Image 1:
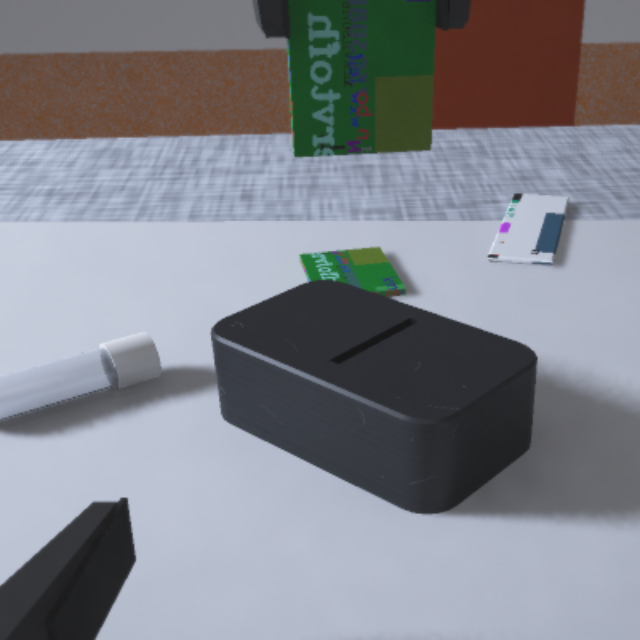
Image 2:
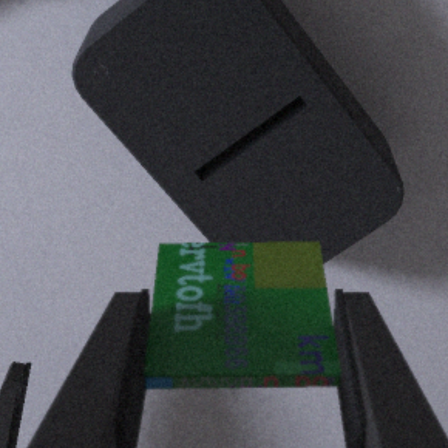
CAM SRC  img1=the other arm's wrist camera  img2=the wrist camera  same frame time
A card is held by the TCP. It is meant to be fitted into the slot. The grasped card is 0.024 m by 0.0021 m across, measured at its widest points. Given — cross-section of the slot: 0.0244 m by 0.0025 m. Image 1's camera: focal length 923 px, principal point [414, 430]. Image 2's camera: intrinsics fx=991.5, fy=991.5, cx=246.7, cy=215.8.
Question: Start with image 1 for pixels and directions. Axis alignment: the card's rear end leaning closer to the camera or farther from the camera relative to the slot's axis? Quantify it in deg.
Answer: closer, 3°
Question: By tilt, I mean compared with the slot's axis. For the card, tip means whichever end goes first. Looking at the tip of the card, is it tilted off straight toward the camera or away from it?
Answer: Away
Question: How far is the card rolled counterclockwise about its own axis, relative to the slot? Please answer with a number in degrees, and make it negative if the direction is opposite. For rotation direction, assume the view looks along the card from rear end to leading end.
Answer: -38
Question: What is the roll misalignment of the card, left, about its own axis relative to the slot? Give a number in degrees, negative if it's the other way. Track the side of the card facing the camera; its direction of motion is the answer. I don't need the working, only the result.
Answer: 38
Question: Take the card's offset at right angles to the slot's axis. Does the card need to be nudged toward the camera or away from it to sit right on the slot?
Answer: Away from it
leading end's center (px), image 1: [362, 152]
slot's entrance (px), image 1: [376, 339]
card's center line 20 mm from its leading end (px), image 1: [361, 29]
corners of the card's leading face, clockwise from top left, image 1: [293, 154], [428, 146], [431, 150], [294, 158]
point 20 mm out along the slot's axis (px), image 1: [373, 243]
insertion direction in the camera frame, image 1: [0.00, 0.85, 0.53]
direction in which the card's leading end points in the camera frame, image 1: [-0.02, 0.82, 0.57]
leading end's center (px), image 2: [239, 247]
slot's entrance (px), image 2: [250, 139]
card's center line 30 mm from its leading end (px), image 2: [242, 372]
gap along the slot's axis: 38 mm
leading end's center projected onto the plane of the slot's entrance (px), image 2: [239, 152]
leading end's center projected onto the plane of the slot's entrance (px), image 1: [368, 346]
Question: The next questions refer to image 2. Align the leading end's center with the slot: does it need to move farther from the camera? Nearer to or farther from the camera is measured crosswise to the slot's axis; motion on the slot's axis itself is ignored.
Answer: no
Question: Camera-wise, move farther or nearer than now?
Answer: Nearer
